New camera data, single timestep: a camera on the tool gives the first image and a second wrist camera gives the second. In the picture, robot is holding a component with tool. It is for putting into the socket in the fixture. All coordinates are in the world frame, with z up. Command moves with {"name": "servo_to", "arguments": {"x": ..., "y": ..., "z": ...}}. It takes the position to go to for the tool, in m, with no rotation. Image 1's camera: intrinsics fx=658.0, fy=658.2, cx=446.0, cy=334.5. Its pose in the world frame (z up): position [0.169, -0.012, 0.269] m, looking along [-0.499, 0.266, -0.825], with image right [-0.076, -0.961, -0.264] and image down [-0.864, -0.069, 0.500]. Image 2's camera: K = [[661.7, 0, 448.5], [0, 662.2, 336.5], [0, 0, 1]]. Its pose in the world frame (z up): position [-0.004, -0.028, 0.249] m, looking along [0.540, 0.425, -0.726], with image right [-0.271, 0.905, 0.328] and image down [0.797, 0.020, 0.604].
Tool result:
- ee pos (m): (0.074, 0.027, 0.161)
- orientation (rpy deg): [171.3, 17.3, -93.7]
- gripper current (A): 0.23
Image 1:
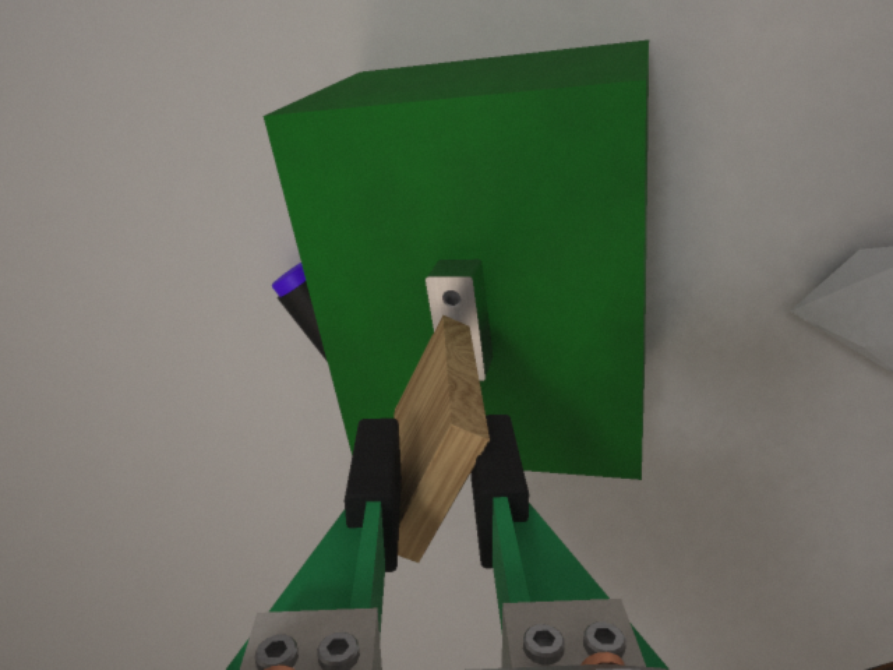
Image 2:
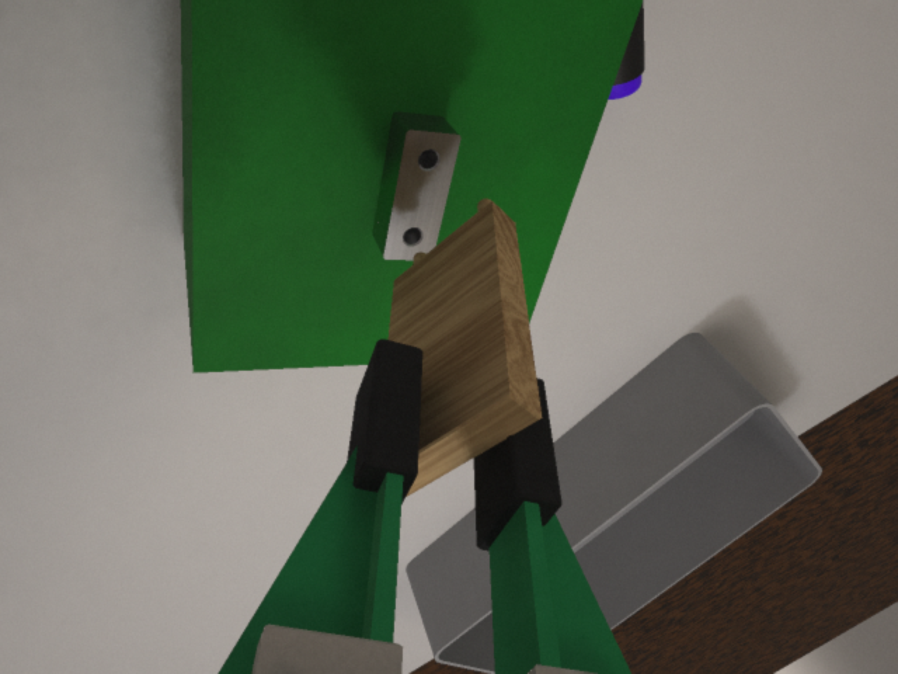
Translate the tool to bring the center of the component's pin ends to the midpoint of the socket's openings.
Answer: {"name": "servo_to", "arguments": {"x": 0.074, "y": 0.023, "z": 0.145}}

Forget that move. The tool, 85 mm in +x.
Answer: {"name": "servo_to", "arguments": {"x": 0.159, "y": 0.027, "z": 0.161}}

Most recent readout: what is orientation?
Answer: [171.3, 17.3, -93.7]
